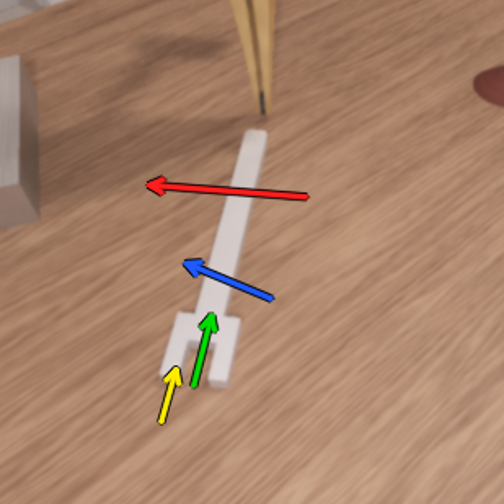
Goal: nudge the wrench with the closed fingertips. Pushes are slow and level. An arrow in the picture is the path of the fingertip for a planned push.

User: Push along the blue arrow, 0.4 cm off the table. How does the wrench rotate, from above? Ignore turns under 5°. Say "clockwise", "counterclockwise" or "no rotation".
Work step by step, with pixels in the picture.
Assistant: The push goes from (270, 298) to (186, 263).
In the picture, it goes mostly left.
The center of mass is at (228, 248).
The push's line passes below the center of mass.
Pushing left, below the center of mass, turns it clockwise.
Answer: clockwise
